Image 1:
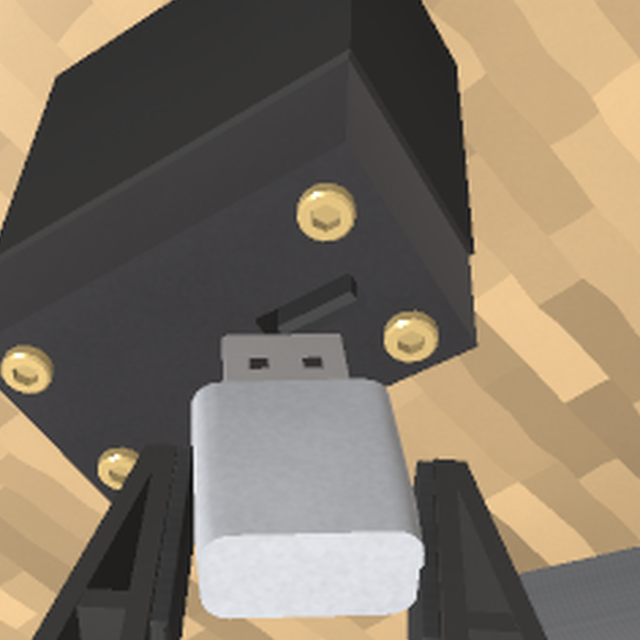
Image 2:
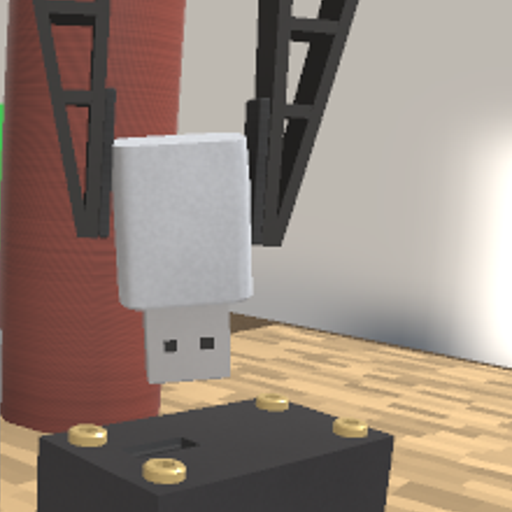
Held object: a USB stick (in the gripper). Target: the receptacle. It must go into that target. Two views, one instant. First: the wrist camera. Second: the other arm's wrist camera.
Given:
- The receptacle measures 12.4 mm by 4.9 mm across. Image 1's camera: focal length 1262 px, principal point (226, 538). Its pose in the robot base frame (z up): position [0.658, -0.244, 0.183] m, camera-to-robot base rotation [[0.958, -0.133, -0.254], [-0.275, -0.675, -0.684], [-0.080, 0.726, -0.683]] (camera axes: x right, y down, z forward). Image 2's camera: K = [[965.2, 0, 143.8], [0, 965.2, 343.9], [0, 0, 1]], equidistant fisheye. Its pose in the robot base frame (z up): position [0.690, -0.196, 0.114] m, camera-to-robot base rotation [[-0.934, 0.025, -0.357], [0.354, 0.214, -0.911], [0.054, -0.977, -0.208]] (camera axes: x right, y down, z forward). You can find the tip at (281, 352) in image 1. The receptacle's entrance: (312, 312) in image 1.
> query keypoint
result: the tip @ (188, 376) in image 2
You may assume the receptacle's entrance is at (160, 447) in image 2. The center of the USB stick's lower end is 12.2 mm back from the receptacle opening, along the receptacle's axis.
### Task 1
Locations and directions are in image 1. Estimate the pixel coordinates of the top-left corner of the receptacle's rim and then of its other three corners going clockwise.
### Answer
(253, 320), (349, 272), (371, 304), (276, 349)
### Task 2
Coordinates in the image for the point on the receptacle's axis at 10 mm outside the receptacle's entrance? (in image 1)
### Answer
(308, 369)
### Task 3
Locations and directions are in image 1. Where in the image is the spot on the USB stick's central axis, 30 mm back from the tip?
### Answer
(306, 539)
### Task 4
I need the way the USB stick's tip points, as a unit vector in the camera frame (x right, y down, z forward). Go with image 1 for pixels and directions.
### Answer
[-0.04, -0.63, 0.77]
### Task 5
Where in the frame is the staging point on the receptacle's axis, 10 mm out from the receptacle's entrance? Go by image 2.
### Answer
(164, 383)
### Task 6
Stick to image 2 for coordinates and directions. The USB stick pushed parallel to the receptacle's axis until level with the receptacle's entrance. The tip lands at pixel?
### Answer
(182, 455)
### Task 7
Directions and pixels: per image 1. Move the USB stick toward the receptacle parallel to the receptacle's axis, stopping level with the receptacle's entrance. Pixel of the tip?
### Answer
(286, 282)
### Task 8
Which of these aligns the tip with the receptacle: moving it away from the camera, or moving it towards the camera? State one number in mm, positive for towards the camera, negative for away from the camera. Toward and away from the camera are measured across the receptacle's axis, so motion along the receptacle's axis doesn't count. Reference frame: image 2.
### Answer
-3.4
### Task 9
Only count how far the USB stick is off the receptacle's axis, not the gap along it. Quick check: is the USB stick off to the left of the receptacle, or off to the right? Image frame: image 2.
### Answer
It's off to the right.
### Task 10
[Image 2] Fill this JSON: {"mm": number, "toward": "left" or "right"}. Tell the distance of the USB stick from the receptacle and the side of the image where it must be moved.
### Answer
{"mm": 3.4, "toward": "left"}
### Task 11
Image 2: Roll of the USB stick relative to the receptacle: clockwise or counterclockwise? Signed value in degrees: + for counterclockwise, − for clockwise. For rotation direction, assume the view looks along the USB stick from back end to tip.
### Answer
-34
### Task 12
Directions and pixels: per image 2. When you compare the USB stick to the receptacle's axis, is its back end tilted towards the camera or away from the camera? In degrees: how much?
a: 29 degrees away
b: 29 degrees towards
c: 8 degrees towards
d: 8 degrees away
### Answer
c
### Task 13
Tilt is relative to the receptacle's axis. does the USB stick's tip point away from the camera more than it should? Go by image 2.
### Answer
yes
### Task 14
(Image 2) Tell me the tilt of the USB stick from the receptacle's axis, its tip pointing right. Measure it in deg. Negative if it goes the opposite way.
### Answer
6
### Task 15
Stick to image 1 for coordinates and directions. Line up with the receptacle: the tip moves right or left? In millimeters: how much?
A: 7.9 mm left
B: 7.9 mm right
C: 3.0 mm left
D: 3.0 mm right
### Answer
D
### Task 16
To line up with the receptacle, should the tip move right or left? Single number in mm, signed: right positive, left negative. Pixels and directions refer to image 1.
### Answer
3.0
